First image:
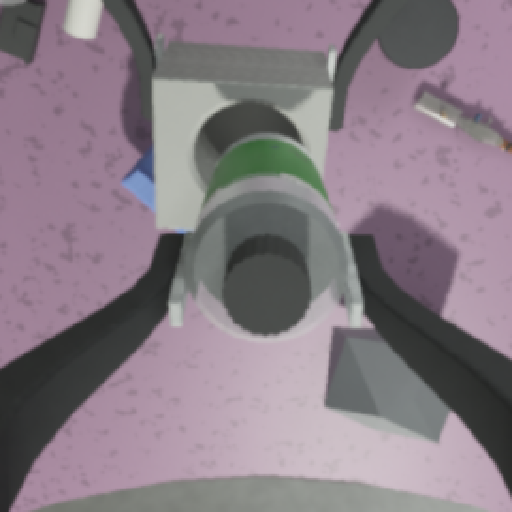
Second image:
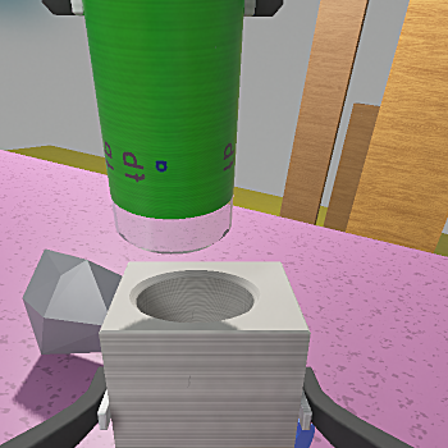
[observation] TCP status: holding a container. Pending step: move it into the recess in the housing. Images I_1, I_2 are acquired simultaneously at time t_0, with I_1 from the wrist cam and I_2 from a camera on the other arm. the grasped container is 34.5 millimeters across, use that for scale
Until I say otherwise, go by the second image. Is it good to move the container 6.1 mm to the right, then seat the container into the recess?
Not yet. Swing the container's rear end 13.0 degrees further from the camera, pivoting on its leading end. Then make that move, and guide it straight in.
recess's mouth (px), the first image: [248, 157]
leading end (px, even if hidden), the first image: [266, 186]
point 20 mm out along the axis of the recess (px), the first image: [247, 183]
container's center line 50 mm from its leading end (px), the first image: [266, 235]
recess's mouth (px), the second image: [195, 293]
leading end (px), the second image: [173, 226]
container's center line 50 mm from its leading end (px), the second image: [164, 16]
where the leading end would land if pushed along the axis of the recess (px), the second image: [176, 293]
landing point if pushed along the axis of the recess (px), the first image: [266, 158]

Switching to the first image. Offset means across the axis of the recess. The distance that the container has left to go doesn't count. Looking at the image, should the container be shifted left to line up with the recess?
Yes

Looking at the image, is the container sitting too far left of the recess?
No
